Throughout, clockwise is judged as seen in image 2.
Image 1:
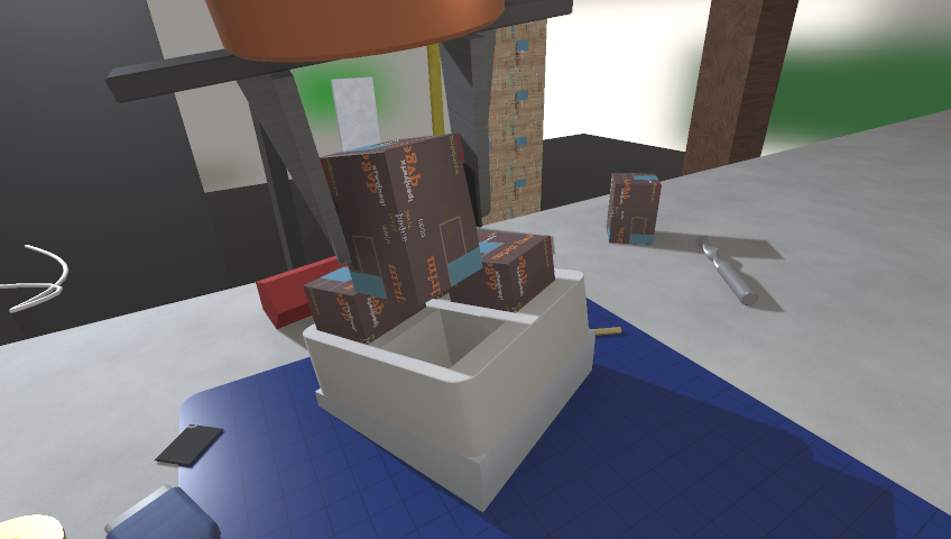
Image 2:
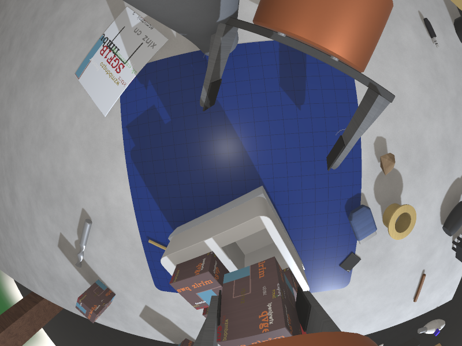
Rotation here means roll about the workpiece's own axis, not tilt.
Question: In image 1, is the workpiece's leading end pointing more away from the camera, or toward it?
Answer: Away

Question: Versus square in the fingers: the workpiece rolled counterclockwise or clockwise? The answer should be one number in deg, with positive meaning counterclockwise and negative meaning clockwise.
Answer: 28

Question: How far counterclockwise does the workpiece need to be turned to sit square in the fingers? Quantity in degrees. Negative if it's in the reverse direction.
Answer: -28
